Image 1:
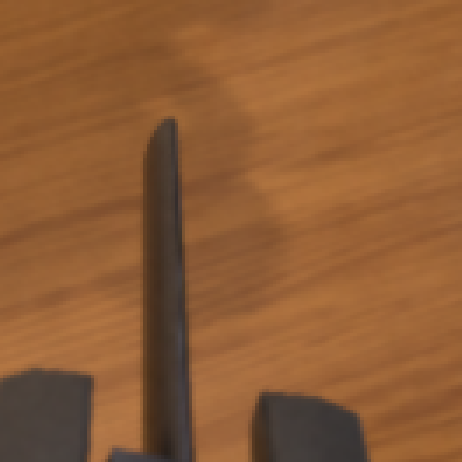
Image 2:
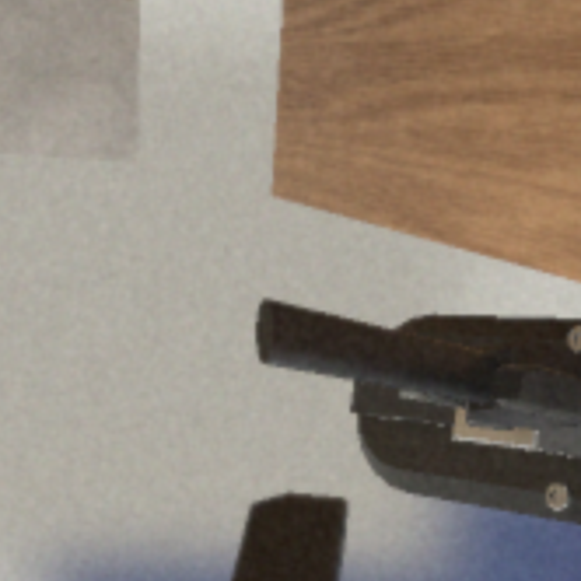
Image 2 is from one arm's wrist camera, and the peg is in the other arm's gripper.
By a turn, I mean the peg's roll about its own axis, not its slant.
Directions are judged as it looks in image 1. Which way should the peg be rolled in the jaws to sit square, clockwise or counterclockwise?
Counterclockwise
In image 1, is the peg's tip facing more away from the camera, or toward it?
Away
